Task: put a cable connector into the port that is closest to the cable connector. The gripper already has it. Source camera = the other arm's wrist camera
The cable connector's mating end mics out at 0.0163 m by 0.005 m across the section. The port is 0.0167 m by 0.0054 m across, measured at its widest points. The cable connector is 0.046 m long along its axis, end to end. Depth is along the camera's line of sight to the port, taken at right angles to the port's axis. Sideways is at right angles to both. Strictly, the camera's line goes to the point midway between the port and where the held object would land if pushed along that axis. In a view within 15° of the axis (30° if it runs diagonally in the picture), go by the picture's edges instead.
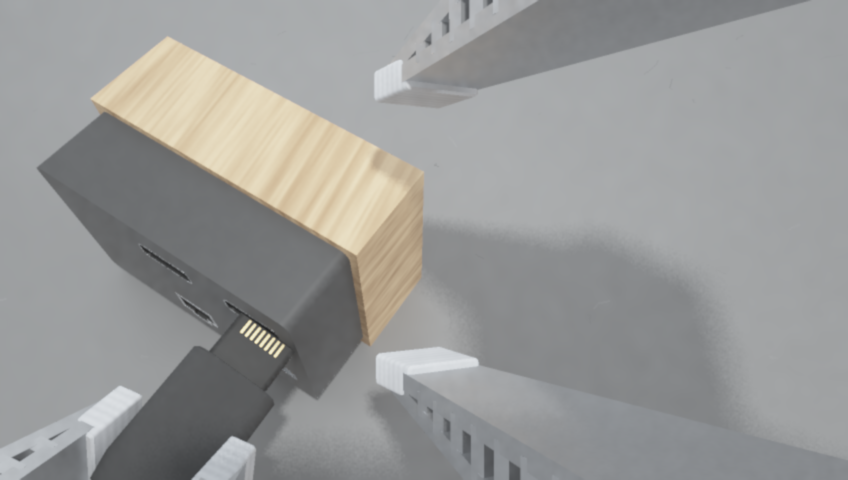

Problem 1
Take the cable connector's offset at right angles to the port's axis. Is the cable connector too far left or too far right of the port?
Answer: right
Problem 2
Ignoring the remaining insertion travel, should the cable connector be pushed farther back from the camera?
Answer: Yes.
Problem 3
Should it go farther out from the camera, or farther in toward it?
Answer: Farther out from the camera, 3 mm.
